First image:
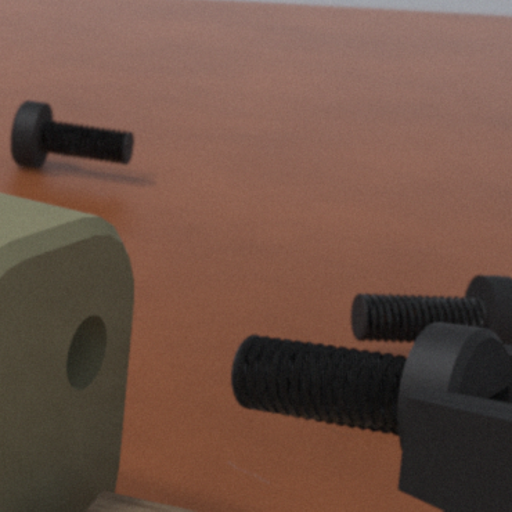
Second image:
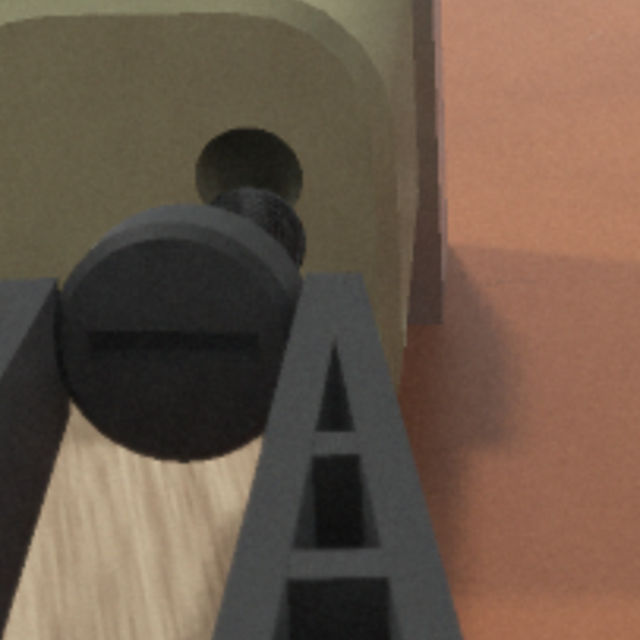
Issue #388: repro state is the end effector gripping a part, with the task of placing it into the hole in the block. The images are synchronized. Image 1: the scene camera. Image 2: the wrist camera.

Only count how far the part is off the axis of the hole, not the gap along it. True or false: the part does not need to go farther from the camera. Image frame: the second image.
False
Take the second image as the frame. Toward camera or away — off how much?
2.7 mm toward the camera.
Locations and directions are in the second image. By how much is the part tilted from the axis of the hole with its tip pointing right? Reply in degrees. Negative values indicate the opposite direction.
7
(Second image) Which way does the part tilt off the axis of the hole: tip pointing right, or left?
right
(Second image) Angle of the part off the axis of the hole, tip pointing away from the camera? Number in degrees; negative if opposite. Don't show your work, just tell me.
6
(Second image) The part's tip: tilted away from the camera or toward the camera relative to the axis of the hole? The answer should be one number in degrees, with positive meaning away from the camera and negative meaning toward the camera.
6
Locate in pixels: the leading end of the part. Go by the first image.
(249, 371)
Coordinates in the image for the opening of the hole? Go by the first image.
(87, 352)
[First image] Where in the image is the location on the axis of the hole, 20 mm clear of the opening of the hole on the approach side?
(250, 399)
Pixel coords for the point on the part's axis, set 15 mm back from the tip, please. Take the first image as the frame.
(379, 392)
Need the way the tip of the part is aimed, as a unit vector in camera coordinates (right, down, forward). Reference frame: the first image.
[-0.79, -0.02, 0.62]
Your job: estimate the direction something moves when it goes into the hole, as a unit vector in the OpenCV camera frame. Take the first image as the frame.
[-0.83, -0.14, 0.54]
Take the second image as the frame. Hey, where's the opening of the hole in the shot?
(248, 178)
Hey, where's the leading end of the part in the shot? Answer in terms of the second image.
(252, 240)
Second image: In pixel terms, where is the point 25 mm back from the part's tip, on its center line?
(177, 341)
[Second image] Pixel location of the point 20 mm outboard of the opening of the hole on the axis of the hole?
(221, 277)
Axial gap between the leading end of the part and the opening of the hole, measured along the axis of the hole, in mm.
18.5 mm
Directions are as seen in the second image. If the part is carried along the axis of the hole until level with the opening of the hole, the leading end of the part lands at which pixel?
(275, 151)
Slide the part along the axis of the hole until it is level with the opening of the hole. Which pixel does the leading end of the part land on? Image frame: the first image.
(98, 329)
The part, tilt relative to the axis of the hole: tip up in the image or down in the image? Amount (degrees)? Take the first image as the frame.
down, 6 degrees
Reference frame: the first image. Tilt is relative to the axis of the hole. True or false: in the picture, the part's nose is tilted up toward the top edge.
False
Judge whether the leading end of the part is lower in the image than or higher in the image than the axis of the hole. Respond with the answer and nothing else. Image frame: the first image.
higher
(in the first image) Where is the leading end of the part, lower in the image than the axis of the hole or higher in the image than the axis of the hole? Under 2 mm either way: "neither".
higher
